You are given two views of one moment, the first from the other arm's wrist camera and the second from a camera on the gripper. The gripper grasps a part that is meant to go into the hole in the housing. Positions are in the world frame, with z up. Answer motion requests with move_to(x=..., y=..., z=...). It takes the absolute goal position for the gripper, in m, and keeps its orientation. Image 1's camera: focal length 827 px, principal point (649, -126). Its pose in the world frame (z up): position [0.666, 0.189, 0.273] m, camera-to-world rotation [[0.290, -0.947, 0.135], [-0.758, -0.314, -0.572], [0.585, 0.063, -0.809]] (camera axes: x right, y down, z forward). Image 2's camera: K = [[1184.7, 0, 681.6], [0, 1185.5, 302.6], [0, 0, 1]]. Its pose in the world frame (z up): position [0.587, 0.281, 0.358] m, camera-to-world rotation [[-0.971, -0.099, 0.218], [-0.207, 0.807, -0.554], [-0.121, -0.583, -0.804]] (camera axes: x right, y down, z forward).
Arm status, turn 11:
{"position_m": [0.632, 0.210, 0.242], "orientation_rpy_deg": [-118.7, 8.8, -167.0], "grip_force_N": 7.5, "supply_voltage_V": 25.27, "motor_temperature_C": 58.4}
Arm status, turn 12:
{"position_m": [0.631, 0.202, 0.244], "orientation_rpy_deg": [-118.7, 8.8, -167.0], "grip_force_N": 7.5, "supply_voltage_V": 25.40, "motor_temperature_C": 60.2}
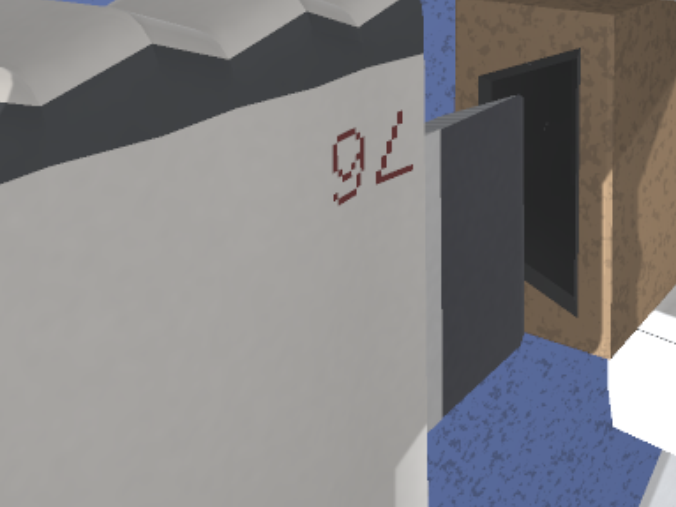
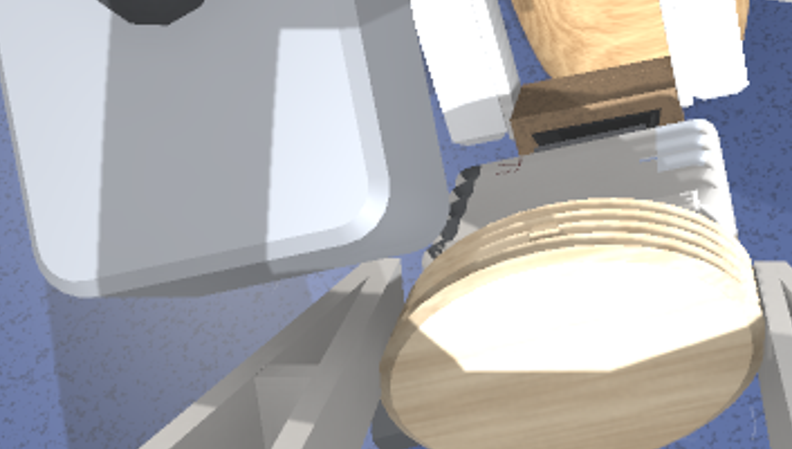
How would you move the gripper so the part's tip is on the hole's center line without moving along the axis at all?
move_to(x=0.630, y=0.203, z=0.242)
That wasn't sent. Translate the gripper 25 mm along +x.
move_to(x=0.656, y=0.202, z=0.244)
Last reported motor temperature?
60.2 C
